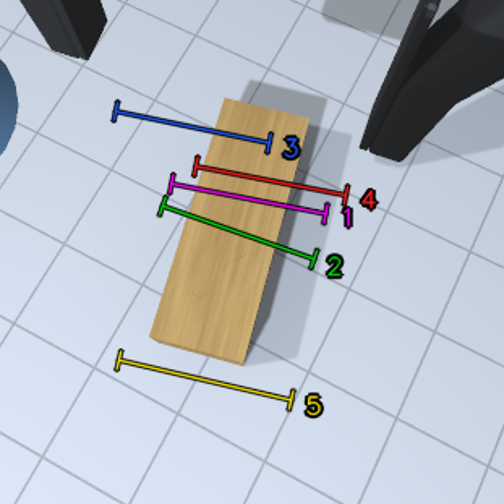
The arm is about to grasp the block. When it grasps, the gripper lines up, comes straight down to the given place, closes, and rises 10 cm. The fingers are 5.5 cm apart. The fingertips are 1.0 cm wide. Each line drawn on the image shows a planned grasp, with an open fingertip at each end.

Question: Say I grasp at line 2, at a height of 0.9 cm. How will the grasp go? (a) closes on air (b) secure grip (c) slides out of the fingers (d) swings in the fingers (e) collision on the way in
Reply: b
